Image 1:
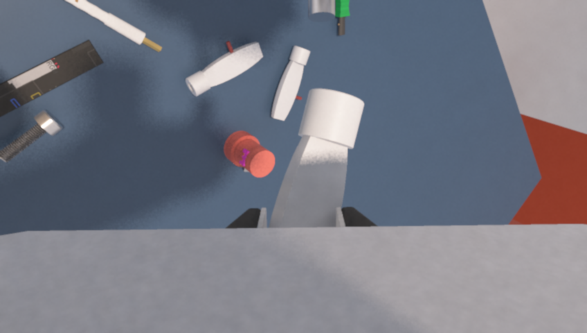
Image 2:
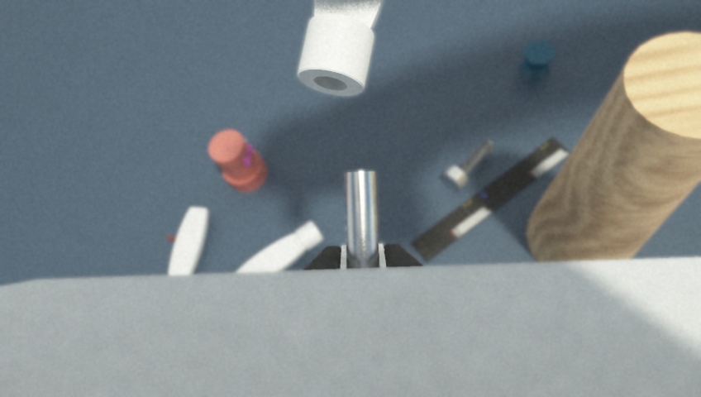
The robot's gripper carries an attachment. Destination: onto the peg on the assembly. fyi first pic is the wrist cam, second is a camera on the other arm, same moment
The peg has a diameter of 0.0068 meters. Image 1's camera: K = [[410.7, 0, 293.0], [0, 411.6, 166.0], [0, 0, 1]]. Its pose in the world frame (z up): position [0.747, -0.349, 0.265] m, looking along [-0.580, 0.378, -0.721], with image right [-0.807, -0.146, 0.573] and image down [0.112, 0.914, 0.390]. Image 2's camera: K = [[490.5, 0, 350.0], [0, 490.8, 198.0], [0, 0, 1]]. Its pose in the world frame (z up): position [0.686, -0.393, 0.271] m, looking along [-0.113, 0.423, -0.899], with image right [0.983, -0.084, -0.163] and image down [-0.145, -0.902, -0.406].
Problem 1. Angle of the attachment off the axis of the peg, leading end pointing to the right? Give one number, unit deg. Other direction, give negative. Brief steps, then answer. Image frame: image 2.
Leading end at (330, 83)
10 mm back along its center line: (339, 40)
If it were straight, that would be at (328, 36)
The difference has a component of 10.6 px to the right
At about 4.65 px/mm, that's 10.6 / 4.65 = 2.3 mm
Its back end leans asin(2.3 / 10) = 13° that way, so its leading end points to the left
Answer: -13
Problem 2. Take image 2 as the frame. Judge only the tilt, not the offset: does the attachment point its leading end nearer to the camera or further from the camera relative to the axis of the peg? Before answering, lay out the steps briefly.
Leading end at (330, 83)
10 mm back along its center line: (339, 40)
If it were straight, that would be at (328, 36)
The difference has a component of 2.0 px further from the camera
At about 1.53 px/mm, that's 2.0 / 1.53 = 1.3 mm
Its back end leans asin(1.3 / 10) = 7° that way, so its leading end points nearer to the camera
Answer: Nearer
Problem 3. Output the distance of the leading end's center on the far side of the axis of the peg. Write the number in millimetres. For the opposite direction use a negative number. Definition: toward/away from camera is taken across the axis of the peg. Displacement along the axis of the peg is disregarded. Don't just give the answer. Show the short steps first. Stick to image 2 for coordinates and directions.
Image 2: leading end at (330, 83), peg at (359, 172)
Image 1: leading end at (336, 97), peg at (321, 17)
Let g be the gap along the axis, d the offset away from image 2's camera, and s the offset to the right in image 2
s ≈ -5.5 mm
In image 2 it looks 19.1 mm out along the axis: 1.0 g - 0.05 d = 19.1
In image 1 it looks 3.6 mm across the axis (right is positive): -0.54 d - 0.84 s = 3.6
Solving: g = 19.2 mm, d = 1.9 mm
Answer: 1.9
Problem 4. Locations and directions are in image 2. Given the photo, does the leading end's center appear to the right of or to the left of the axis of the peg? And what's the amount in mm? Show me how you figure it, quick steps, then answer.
Leading end at (330, 83), peg at (359, 172)
Gap along the axis ≈ 19.3 mm
Pushed straight on, it lands at (333, 173)
Its miss has a component of 26.0 px to the left
Scale that way ≈ 4.72 px/mm
Offset = 26.0 / 4.72 = 5.5 mm
Answer: Left, 5.5 mm
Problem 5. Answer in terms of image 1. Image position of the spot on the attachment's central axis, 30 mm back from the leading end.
(308, 209)
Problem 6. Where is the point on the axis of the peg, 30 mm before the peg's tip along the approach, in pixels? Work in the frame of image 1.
(323, 137)
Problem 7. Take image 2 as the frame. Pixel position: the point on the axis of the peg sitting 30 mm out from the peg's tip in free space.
(354, 29)
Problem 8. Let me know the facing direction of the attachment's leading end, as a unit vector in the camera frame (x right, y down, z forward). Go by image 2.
[-0.19, 0.97, -0.13]
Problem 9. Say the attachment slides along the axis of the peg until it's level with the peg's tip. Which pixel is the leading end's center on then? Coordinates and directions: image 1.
(335, 23)
